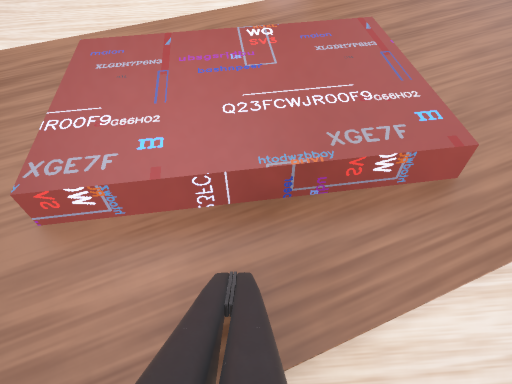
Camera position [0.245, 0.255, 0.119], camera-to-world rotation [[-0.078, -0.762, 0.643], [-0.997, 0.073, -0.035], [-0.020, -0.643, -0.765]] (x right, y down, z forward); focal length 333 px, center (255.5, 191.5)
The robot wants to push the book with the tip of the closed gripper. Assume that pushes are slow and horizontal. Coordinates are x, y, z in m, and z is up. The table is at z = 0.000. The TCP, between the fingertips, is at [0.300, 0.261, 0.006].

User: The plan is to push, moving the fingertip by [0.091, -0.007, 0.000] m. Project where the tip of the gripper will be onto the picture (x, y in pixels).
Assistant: [240, 120]

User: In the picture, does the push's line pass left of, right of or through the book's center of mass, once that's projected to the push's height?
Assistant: Through it

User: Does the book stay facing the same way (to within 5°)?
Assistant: Yes

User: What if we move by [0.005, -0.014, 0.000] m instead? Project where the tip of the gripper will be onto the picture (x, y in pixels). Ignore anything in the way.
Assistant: [269, 261]

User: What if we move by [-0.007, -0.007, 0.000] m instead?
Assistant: [255, 293]

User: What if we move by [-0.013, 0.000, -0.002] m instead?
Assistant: [235, 315]

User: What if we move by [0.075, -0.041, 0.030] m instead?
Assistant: [315, 83]

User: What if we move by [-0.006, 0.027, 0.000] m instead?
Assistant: [157, 299]
